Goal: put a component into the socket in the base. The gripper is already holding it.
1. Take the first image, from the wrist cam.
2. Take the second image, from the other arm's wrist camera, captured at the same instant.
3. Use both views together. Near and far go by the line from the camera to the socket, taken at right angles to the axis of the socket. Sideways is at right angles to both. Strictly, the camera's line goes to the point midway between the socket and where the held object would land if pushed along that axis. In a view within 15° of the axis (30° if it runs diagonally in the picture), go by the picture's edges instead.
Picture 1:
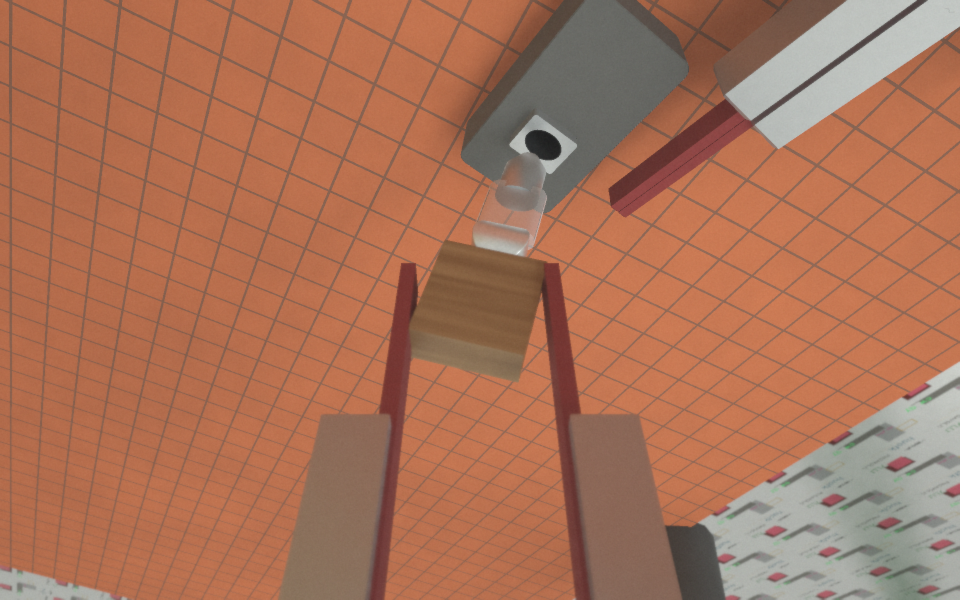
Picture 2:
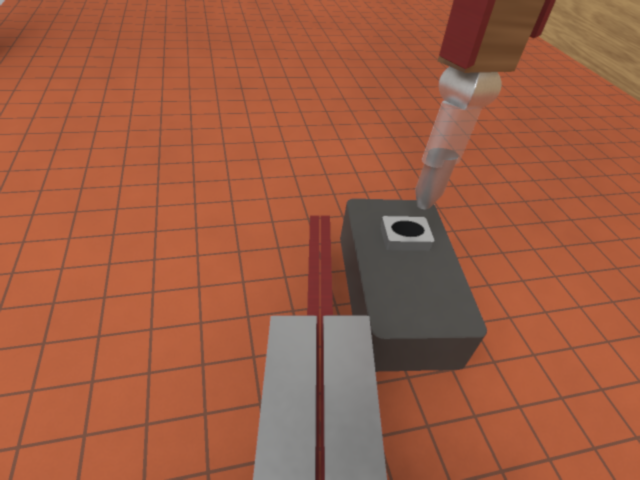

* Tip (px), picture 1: (529,158)
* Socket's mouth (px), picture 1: (543,145)
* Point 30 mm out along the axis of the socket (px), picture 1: (542,191)
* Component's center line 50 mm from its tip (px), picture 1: (498,252)
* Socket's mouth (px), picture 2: (407,228)
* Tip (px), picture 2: (423,205)
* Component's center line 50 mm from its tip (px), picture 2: (470,84)
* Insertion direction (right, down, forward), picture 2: [-0.10, 0.71, 0.69]
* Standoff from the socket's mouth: 11.2 mm
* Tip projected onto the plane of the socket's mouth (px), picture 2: (416,225)
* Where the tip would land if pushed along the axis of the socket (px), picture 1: (530,142)
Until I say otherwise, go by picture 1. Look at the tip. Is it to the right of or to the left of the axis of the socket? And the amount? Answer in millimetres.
Left, 4.6 mm
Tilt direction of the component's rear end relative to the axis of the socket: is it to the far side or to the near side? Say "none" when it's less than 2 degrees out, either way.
Far side
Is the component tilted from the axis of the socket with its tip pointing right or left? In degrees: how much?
Right, 9 degrees
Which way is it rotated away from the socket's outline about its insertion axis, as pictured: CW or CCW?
CCW
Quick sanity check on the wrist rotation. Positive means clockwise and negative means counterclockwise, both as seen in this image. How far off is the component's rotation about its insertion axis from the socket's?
-31°
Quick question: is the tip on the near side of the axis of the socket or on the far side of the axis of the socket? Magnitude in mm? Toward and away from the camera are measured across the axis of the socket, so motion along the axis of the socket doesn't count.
Near side, 1.2 mm
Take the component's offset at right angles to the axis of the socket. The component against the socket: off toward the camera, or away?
toward the camera
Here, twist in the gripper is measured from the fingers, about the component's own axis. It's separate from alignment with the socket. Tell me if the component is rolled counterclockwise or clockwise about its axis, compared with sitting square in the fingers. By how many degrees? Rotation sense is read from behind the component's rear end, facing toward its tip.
Clockwise, 4 degrees
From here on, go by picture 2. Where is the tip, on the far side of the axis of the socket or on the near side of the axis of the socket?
Far side
